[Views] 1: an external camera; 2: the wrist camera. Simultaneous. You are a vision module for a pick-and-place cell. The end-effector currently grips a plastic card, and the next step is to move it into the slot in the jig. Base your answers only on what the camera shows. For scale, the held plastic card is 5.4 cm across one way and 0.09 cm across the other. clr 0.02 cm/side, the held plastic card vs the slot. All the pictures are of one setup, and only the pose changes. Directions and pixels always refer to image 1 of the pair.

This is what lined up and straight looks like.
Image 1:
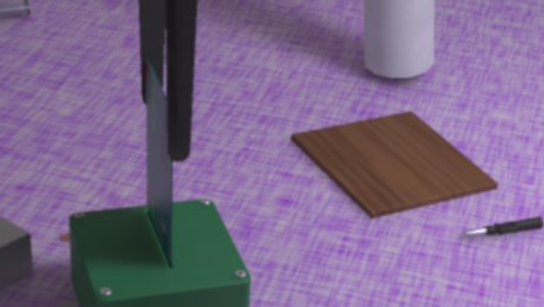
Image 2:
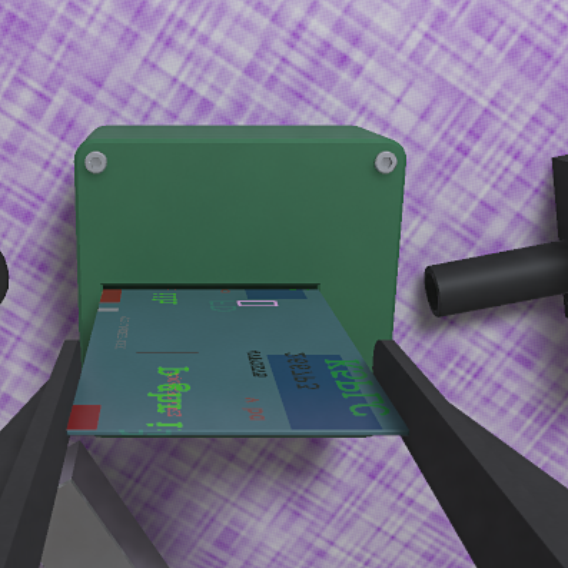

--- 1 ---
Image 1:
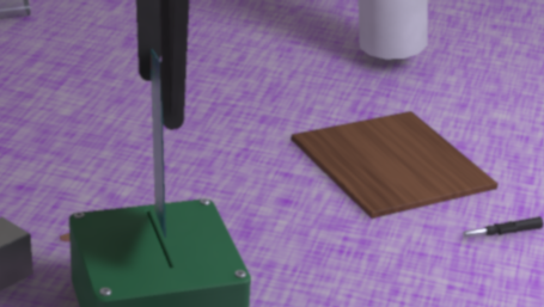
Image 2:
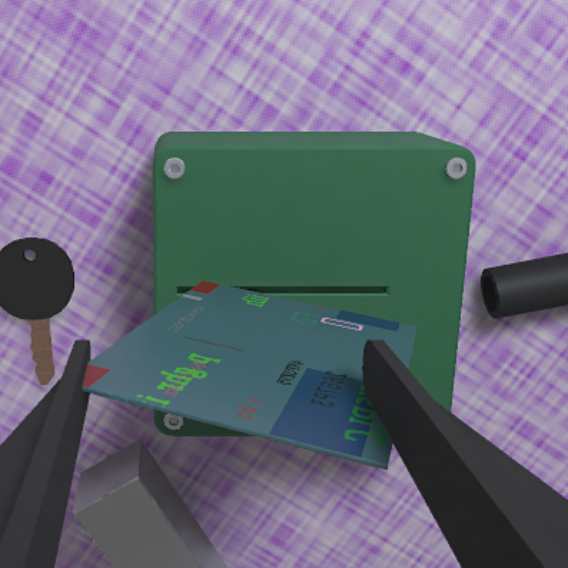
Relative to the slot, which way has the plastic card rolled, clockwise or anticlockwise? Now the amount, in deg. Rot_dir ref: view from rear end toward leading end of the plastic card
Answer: Clockwise, 8°
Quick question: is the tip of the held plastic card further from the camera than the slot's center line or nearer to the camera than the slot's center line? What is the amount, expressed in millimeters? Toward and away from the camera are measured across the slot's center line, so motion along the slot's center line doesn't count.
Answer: Nearer, 4.5 mm
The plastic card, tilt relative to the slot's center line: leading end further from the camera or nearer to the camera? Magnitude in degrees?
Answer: Nearer, 18°
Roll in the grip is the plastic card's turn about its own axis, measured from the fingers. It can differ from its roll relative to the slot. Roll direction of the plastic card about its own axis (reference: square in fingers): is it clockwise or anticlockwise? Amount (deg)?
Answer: Clockwise, 8°
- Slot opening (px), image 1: [158, 237]
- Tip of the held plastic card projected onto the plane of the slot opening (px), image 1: [160, 242]
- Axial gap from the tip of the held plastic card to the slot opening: 11.5 mm

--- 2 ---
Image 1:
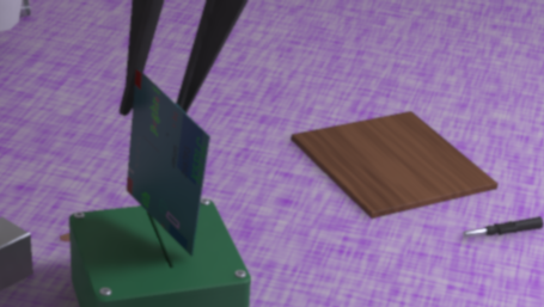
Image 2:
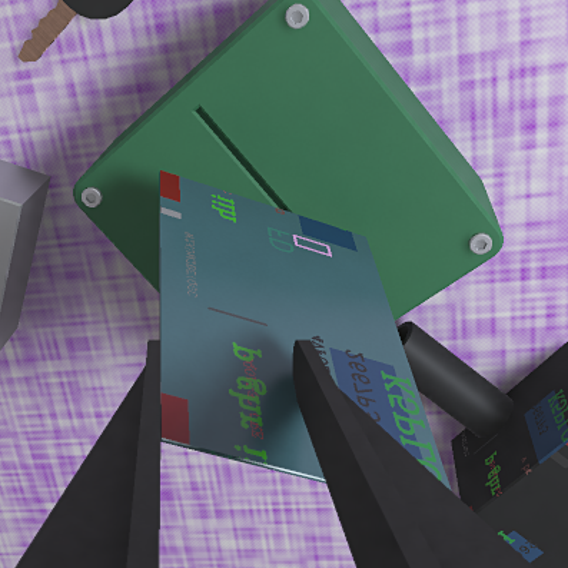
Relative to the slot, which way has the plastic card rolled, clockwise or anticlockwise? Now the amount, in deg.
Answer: Anticlockwise, 26°
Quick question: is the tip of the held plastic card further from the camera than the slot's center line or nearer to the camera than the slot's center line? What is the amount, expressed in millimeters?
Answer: 0.0 mm
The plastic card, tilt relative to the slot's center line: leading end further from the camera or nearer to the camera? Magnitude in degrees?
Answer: Further, 16°
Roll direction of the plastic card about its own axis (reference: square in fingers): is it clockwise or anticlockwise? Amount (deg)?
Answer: Clockwise, 20°
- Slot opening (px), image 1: [158, 237]
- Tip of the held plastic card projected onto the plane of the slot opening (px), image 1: [158, 237]
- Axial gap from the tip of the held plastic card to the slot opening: 9.2 mm
